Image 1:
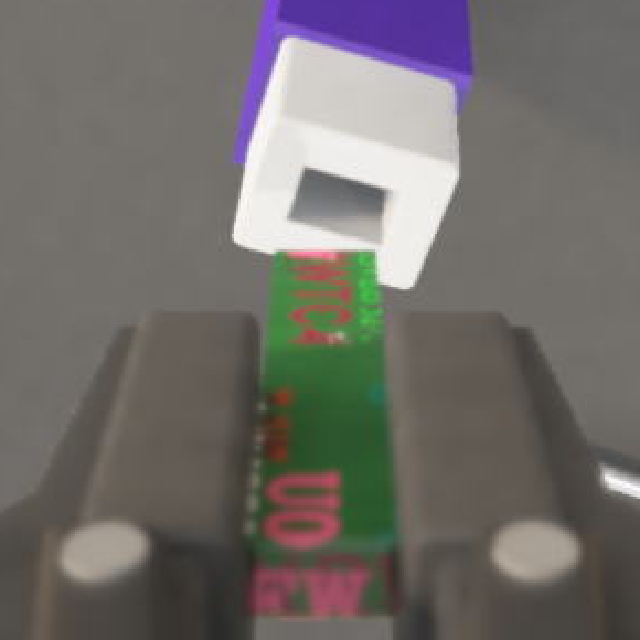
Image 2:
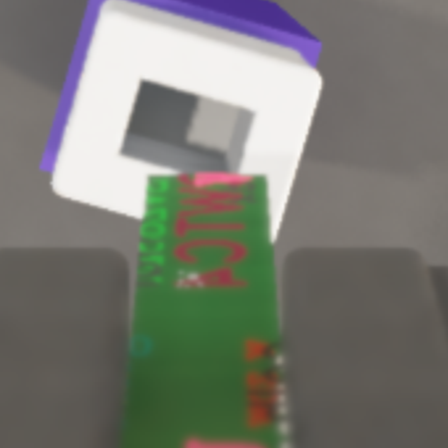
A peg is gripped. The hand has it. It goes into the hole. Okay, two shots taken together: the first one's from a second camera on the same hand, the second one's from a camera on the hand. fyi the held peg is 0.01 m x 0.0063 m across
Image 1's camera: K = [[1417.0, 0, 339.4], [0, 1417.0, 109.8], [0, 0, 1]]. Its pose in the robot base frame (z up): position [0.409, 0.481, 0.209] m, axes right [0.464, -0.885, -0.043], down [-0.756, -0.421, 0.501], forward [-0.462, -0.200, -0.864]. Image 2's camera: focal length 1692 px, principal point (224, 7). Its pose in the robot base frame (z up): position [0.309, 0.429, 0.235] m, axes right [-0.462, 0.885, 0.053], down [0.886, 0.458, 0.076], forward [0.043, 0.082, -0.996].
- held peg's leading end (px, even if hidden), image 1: (325, 276)
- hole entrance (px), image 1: (344, 207)
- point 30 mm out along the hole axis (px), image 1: (331, 387)
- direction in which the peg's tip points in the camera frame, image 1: [-0.01, -0.30, 0.96]
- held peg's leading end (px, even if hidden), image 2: (207, 205)
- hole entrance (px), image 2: (186, 133)
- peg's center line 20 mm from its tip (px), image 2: (206, 318)
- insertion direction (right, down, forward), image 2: [-0.05, -0.08, 1.00]
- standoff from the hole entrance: 17.5 mm
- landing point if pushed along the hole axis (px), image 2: (199, 169)
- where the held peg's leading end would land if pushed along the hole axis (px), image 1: (333, 181)
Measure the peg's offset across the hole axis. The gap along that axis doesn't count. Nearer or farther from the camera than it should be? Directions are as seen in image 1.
nearer
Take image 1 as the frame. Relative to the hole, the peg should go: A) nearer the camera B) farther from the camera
B
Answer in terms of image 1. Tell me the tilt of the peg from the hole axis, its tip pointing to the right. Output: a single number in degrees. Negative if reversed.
-2
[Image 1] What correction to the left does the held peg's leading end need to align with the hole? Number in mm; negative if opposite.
-1.4
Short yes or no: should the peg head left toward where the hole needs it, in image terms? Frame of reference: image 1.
No
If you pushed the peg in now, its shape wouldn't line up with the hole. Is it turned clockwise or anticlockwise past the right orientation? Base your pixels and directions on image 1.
It's turned anticlockwise past it.
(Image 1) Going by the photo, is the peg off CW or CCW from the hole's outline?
It's off 17° CCW.
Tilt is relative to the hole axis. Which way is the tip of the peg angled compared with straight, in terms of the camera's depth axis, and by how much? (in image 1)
Away from the camera, 13°
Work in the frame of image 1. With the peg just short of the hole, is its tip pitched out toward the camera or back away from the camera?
Back away from the camera
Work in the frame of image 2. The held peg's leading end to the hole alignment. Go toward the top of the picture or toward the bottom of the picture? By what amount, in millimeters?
3.5 mm up
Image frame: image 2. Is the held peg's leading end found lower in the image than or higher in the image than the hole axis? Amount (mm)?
3.5 mm lower
